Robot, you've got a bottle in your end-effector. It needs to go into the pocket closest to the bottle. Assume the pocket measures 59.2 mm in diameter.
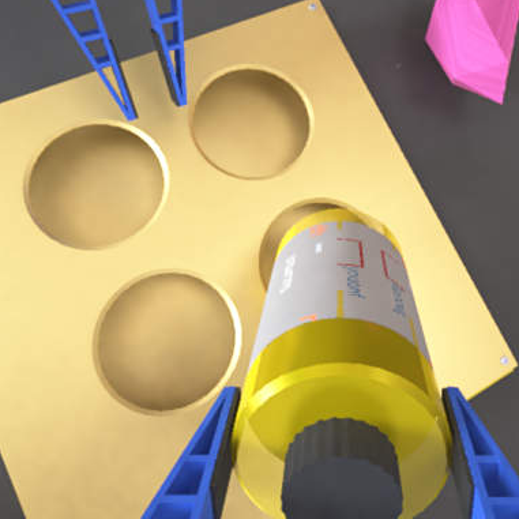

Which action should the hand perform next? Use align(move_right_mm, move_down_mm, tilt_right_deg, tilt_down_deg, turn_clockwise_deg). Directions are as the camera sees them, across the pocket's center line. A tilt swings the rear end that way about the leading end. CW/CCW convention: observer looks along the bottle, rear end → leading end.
align(-2.8, -5.2, 11, -34, 0)
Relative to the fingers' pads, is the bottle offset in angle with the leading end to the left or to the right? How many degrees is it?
0°
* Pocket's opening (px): (323, 260)
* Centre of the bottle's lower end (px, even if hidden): (339, 266)
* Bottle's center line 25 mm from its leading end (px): (339, 295)
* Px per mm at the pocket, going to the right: 2.0
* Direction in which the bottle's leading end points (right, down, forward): [0.02, -0.33, 0.95]
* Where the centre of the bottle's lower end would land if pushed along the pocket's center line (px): (329, 271)
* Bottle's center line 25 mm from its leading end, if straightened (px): (353, 259)
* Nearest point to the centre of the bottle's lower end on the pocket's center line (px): (333, 254)
